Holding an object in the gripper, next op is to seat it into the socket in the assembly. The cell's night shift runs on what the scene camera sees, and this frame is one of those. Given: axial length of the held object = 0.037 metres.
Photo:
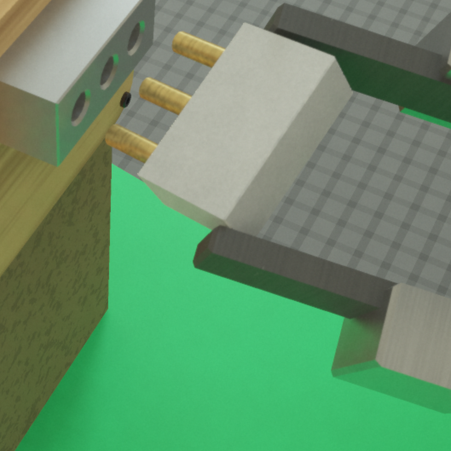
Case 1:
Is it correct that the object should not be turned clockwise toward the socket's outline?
No

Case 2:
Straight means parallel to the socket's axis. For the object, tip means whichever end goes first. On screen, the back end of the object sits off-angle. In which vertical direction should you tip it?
Up

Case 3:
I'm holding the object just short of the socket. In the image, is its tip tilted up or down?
Up

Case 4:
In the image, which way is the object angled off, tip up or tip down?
Tip up

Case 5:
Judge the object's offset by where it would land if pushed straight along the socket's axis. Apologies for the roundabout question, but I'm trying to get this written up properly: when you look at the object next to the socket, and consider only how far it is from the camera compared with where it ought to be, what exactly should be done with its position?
Move it closer to the camera

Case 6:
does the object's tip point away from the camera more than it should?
yes

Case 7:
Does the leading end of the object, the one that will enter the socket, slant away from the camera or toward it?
away

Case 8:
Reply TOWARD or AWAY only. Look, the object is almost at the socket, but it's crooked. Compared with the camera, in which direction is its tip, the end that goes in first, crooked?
AWAY
